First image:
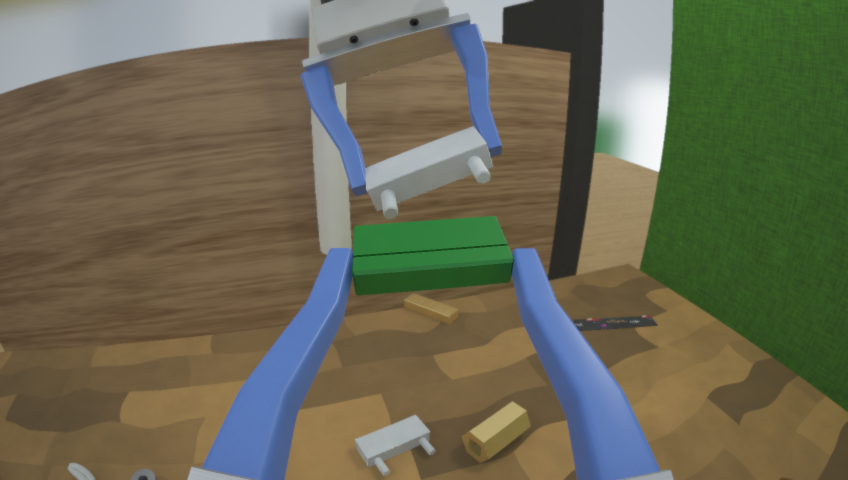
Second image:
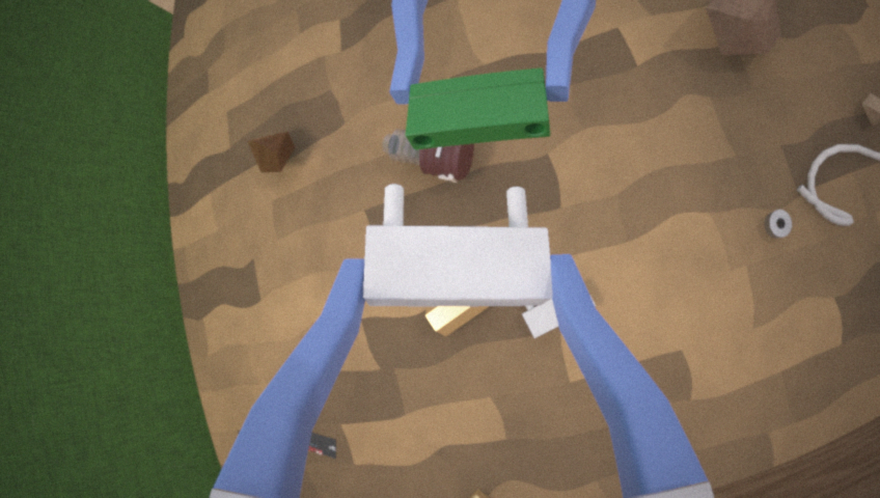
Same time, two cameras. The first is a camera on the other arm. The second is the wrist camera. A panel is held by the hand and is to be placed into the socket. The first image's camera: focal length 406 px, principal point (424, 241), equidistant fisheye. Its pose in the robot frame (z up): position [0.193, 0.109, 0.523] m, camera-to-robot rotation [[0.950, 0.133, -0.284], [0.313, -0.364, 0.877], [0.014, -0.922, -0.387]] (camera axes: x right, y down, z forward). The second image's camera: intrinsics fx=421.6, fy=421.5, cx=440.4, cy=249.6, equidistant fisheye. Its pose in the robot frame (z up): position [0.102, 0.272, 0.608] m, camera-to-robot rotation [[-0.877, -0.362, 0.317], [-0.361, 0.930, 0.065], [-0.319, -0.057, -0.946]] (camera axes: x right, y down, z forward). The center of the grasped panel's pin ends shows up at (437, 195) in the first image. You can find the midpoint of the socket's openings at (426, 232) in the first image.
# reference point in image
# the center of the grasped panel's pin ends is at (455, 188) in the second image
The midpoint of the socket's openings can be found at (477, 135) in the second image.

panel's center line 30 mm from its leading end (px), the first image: (425, 164)
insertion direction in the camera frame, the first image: [0.11, 0.61, -0.79]
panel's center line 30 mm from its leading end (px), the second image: (457, 276)
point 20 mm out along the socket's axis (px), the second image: (477, 185)
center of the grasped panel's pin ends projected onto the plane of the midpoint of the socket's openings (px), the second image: (457, 134)
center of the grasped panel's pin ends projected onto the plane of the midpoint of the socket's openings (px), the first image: (445, 226)

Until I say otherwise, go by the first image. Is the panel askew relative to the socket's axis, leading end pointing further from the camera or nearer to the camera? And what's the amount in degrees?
nearer, 1 degree

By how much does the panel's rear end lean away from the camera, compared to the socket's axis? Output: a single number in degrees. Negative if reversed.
1

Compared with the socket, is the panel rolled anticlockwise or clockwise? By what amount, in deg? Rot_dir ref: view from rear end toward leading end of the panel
clockwise, 19 degrees

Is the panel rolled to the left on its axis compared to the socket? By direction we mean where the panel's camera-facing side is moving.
yes

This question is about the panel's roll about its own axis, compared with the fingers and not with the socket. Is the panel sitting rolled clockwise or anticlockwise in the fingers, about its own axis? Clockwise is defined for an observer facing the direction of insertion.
clockwise

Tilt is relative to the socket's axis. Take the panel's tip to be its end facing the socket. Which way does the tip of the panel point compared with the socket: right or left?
Right

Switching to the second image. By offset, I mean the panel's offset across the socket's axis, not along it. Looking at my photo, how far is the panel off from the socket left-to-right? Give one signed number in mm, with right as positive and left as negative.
-7 mm

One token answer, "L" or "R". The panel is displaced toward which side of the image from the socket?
L
